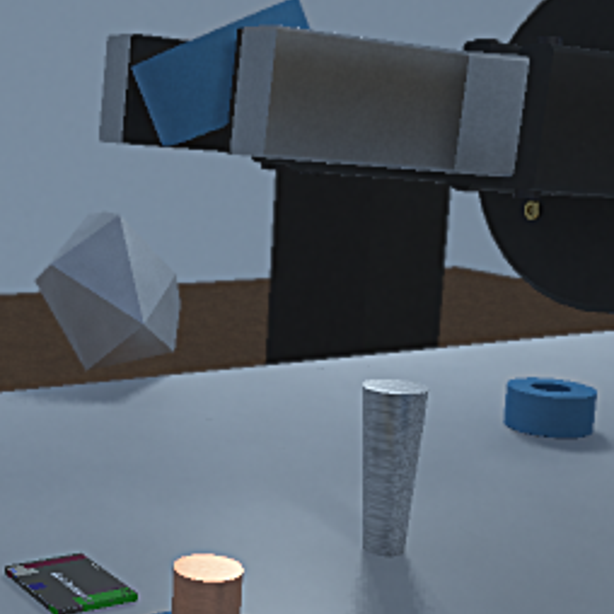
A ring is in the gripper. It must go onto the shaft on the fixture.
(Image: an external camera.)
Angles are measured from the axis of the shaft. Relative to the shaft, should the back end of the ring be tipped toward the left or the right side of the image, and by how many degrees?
Toward the right side, 24 degrees

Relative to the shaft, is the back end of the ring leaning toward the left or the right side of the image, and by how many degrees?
Toward the left side, 24 degrees

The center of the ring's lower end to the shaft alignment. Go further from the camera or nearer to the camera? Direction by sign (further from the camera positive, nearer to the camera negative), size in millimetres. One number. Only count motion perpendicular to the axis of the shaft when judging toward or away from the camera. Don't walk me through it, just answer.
-6

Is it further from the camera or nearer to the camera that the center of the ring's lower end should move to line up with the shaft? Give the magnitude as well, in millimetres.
6 mm nearer
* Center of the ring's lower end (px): (244, 113)
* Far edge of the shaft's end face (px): (208, 554)
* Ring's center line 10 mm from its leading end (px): (226, 64)
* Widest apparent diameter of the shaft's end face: 70 px
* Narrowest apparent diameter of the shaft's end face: 26 px
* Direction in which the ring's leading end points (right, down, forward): [0.39, 0.91, 0.16]
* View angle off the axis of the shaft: 68 degrees
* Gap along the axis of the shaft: 93 mm
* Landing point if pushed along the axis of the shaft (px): (223, 558)
